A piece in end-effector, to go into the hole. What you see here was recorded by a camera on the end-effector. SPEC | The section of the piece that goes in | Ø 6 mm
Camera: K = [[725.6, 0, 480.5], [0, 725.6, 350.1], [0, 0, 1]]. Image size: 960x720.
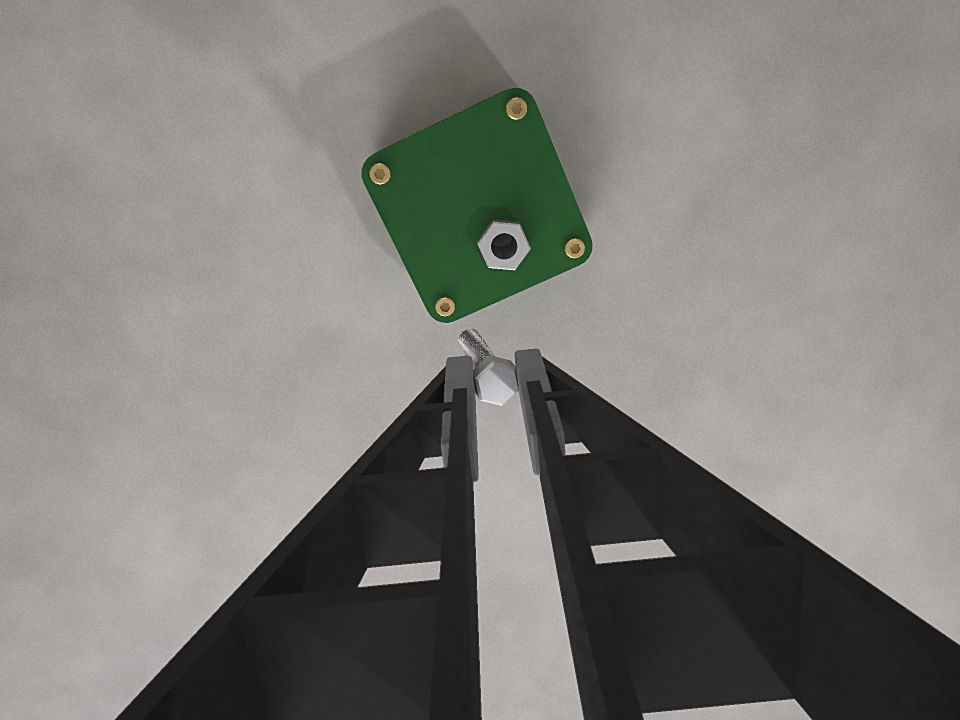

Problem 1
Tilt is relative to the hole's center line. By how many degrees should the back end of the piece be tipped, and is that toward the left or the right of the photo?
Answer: 10°, toward the left.

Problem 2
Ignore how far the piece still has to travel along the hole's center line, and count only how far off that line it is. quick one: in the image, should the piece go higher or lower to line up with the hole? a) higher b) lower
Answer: a

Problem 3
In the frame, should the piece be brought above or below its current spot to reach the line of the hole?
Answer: Above

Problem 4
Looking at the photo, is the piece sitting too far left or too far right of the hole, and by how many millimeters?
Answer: Too far left, 10 mm
